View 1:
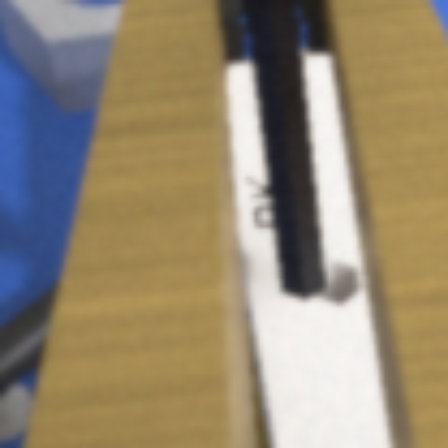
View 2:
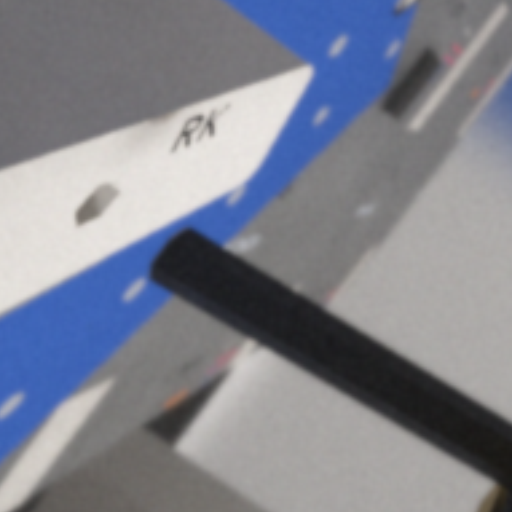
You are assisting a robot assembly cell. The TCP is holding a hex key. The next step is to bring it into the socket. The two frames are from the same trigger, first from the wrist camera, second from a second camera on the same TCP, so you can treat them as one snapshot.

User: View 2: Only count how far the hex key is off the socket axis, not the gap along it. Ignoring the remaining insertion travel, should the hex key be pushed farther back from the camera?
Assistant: Yes.
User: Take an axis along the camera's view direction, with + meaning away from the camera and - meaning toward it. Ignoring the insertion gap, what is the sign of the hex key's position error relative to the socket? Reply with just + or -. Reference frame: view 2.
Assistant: -
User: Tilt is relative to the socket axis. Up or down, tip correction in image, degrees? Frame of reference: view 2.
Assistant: Up 4°
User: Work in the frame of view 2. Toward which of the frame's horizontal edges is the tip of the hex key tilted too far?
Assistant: Toward the bottom edge
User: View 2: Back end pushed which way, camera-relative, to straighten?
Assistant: Toward the camera.
